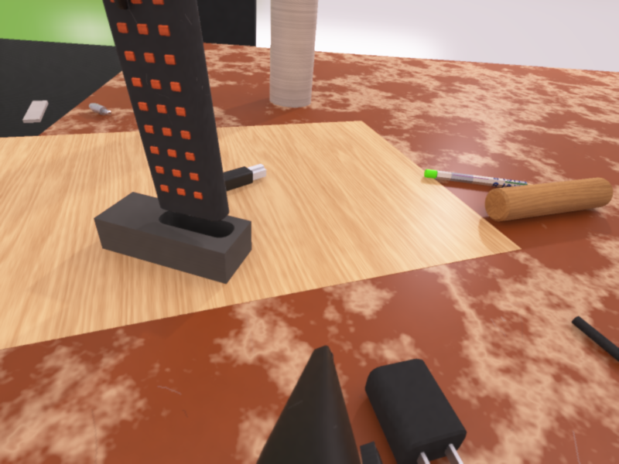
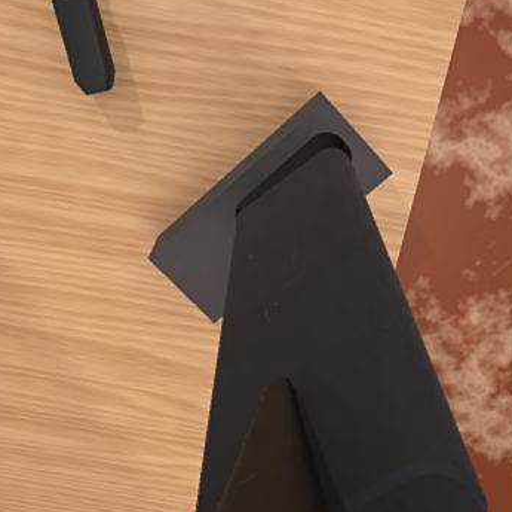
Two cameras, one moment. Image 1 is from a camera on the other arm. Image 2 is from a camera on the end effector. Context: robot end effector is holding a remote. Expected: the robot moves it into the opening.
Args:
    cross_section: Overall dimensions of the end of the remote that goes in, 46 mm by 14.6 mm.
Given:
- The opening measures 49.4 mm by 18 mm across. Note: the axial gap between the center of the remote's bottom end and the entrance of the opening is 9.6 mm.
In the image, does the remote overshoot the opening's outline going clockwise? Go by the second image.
Yes.
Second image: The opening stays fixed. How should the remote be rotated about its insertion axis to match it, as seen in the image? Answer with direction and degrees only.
counterclockwise 4 degrees
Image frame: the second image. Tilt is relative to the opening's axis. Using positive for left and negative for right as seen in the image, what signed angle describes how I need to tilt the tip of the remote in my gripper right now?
3°
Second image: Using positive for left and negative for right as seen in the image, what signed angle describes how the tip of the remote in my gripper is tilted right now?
-3°
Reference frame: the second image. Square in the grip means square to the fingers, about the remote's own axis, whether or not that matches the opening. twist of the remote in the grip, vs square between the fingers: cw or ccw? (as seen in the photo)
ccw
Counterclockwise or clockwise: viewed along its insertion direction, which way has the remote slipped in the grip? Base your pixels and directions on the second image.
It has slipped counterclockwise in the grip.
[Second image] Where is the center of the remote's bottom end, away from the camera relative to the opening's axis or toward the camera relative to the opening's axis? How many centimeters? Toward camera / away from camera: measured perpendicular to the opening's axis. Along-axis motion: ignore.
Away, 0.02 cm
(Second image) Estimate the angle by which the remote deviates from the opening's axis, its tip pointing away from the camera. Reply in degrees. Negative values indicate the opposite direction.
-4
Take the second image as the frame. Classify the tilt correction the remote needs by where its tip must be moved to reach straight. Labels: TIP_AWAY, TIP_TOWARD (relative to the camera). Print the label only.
TIP_AWAY
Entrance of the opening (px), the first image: [196, 223]
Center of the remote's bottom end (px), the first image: [194, 210]
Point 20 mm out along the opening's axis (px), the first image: [193, 195]
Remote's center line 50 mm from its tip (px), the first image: [177, 132]
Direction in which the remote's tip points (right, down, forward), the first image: [0.01, 0.81, 0.59]
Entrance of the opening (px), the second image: [292, 186]
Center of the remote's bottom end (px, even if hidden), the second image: [293, 195]
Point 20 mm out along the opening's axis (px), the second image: [296, 203]
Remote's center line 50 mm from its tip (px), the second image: [300, 263]
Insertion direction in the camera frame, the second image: [0.01, -0.25, 0.97]
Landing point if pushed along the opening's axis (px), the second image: [292, 187]
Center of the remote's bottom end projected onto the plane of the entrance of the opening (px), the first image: [196, 222]
